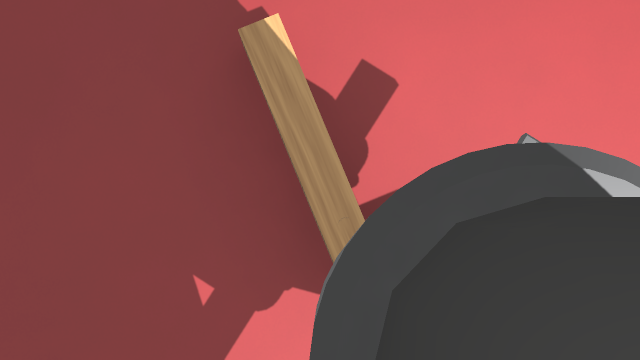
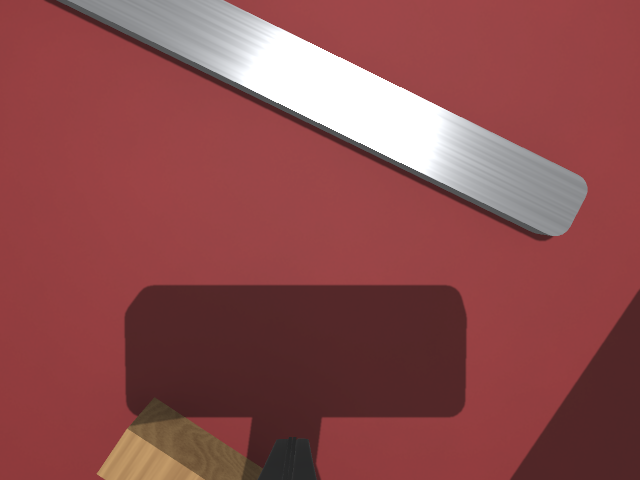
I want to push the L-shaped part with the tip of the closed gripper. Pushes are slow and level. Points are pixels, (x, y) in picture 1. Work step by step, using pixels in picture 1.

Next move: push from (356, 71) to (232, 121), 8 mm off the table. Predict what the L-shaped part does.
Center of mass: (345, 172)
Looking along the push, its line passes 32 mm right of the center of mass.
Pushing on the right turns it counterclockwise.
Answer: It slides, and turns counterclockwise by about 30° (seen from above).
